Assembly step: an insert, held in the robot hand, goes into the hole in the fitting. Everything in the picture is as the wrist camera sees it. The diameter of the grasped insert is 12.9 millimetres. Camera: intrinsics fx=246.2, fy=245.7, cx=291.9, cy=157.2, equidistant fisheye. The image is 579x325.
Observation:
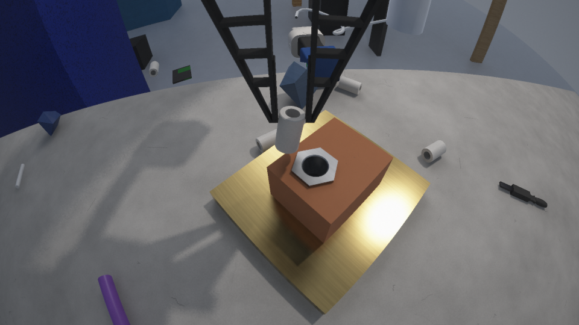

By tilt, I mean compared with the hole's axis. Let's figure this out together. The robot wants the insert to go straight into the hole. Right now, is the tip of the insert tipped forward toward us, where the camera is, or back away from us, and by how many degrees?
Forward toward us, 6.5 degrees.
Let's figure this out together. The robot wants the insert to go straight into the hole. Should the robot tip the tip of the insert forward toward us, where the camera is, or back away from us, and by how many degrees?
Back away from us, 6.5 degrees.
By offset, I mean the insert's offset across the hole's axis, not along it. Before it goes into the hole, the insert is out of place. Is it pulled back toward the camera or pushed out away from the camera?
Pushed out
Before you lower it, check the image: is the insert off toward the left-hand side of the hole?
Yes
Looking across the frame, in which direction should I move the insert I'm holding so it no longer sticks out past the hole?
To the right.
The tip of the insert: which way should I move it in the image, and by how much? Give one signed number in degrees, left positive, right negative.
-8.3°
